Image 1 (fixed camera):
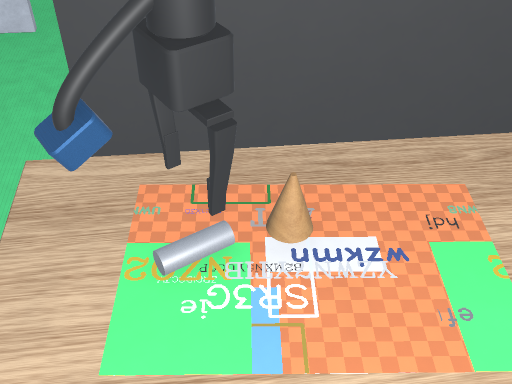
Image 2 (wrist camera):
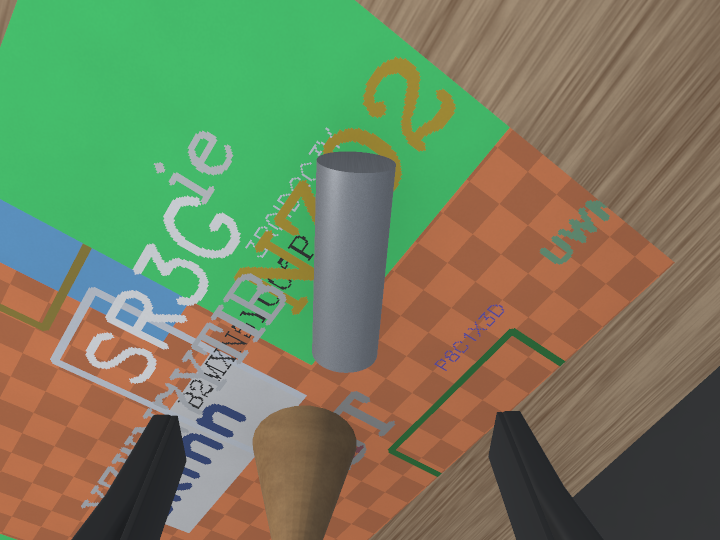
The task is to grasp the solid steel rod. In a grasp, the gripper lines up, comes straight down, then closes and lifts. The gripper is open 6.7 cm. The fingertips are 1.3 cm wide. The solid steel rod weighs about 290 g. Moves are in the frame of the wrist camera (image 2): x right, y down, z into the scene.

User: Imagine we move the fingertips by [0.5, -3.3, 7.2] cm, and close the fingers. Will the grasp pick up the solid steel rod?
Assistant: Yes.
